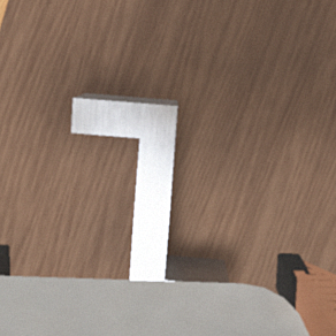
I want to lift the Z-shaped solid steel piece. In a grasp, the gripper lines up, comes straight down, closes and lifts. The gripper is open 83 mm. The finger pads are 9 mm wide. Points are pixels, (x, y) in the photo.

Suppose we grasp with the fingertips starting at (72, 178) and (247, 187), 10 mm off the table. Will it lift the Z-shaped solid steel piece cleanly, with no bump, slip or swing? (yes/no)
yes
